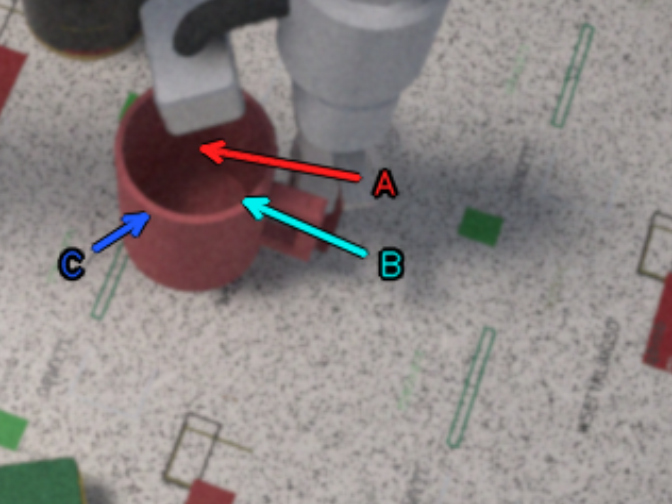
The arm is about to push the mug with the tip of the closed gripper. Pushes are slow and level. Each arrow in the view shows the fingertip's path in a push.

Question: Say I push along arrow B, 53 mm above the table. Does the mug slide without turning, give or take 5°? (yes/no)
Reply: yes
